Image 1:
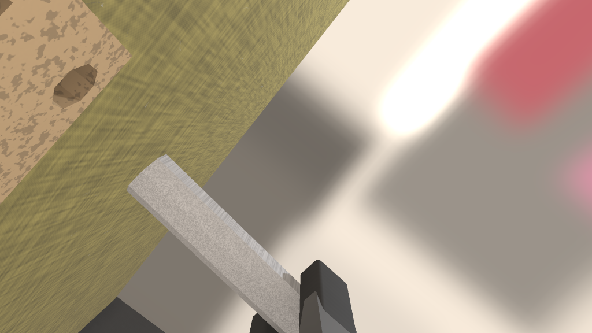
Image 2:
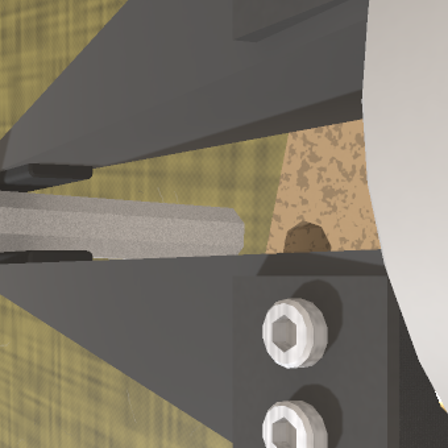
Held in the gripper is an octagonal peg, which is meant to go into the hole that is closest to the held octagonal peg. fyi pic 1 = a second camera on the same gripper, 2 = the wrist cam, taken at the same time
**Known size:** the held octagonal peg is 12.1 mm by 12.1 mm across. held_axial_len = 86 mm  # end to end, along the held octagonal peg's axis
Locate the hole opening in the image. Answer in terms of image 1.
(75, 86)
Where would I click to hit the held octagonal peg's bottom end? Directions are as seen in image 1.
(146, 172)
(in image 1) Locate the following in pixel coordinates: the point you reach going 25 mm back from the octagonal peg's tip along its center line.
(218, 240)
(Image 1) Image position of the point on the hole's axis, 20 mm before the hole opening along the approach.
(139, 136)
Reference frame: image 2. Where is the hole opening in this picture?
(306, 249)
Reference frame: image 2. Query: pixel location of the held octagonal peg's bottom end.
(224, 236)
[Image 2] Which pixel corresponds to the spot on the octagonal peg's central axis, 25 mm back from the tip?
(129, 230)
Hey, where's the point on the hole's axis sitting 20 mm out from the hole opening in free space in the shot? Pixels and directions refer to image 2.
(242, 257)
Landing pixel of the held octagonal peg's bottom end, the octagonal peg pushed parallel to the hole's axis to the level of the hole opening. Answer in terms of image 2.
(312, 226)
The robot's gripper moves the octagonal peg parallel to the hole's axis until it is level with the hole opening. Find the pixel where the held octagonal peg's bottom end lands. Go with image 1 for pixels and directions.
(58, 104)
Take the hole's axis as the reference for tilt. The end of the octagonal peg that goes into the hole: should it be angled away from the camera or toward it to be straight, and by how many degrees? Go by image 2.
Away from the camera, 2°
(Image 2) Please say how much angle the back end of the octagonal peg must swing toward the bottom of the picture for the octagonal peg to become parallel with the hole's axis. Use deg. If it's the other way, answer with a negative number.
8
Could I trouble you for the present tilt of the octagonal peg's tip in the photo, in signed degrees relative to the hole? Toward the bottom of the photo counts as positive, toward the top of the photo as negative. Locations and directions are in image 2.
+8°
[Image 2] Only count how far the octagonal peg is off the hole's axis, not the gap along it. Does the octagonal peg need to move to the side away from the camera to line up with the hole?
Yes
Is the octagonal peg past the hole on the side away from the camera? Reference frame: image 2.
No
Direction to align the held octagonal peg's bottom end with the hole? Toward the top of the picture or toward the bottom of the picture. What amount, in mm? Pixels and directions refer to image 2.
down, 5.3 mm
